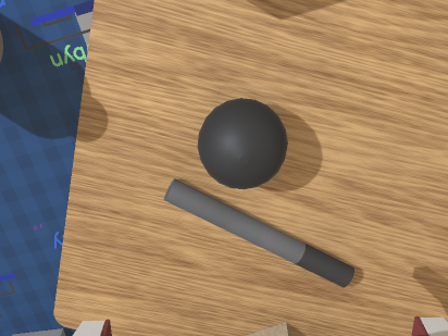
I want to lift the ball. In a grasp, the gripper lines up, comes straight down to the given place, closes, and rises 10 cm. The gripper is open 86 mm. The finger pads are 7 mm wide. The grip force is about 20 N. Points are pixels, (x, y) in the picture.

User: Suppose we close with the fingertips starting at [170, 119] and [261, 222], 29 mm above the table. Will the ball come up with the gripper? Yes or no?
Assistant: No
